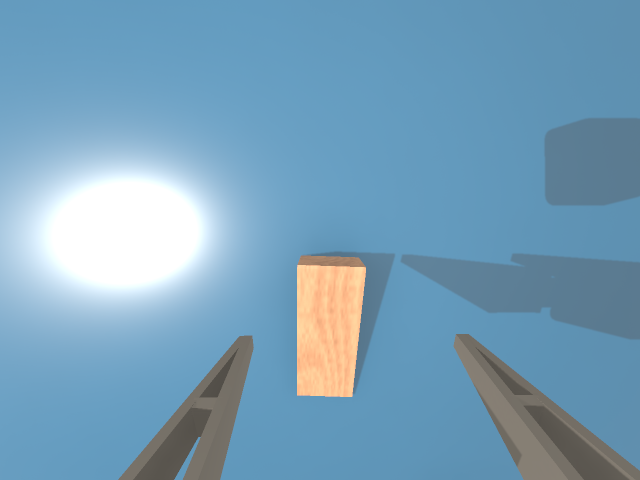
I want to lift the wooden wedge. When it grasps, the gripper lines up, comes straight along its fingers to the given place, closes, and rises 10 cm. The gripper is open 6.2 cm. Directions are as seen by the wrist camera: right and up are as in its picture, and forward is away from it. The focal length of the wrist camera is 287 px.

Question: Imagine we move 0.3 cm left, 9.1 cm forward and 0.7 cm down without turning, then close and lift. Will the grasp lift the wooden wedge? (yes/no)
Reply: yes
